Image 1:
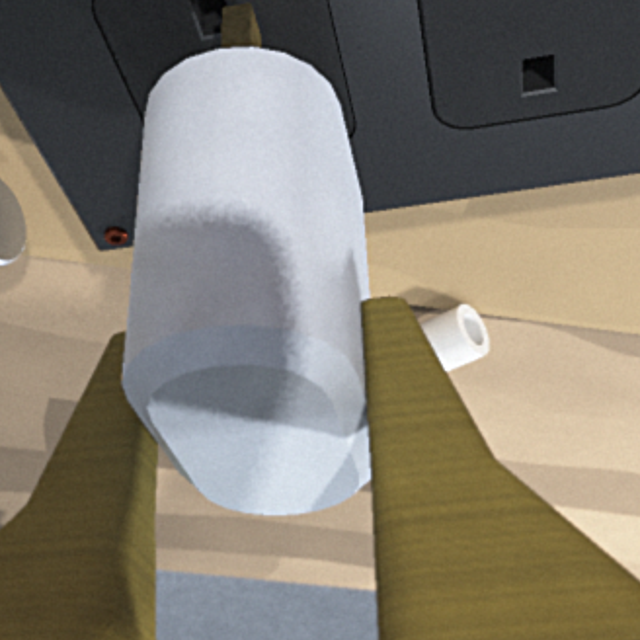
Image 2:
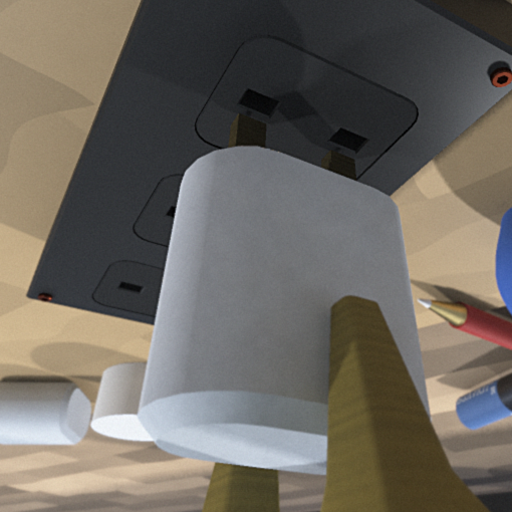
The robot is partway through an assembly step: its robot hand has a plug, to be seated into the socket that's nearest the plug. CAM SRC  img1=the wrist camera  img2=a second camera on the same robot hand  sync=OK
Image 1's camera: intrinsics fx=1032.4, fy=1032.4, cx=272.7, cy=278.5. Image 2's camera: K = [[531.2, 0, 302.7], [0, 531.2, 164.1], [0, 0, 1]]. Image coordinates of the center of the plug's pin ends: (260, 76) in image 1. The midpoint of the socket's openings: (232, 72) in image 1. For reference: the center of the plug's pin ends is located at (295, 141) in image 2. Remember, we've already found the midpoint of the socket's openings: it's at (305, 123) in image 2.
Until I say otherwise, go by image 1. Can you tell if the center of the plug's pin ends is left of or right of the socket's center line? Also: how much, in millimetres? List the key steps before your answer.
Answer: Tip at (260, 76), socket at (232, 72)
Gap along the axis ≈ 1.8 mm
Pushed straight in, it lands at (260, 68)
Its miss has a component of 27.8 px right
Scale that way ≈ 6.69 px/mm
Offset = 27.8 / 6.69 = 4.2 mm
Answer: 4.2 mm right
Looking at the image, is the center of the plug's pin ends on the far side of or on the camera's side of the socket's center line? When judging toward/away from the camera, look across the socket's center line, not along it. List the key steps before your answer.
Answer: Image 1: tip at (260, 76), socket at (232, 72)
Image 2: tip at (295, 141), socket at (305, 123)
Let g be the gap along the axis, d the offset away from image 1's camera, and s the offset to the right in image 1
s ≈ 4.2 mm
In image 1 it looks 0.5 mm out along the axis: 0.69 g + 0.73 d - 0.01 s = 0.5
In image 2 it looks 3.8 mm out along the axis: 0.7 g - 0.5 d + 0.51 s = 3.8
Solving: g = 1.7 mm, d = -0.9 mm
Answer: camera's side
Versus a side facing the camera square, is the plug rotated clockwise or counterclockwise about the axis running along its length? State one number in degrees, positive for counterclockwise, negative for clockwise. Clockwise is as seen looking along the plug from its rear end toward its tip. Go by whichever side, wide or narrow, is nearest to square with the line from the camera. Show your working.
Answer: Across its tip, its midline runs from (246, 78) to (273, 74)
Square to the camera, that would run from (246, 76) to (273, 76)
So it's rolled about 13° counterclockwise
Answer: 13
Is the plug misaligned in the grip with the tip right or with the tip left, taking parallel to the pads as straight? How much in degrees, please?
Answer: 0°
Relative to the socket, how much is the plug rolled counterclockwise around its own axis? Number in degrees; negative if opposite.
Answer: 0
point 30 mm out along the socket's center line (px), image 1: (228, 230)
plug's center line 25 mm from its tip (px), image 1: (260, 207)
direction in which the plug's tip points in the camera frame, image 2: [-0.01, -0.75, 0.66]
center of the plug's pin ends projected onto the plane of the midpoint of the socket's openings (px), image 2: (295, 135)
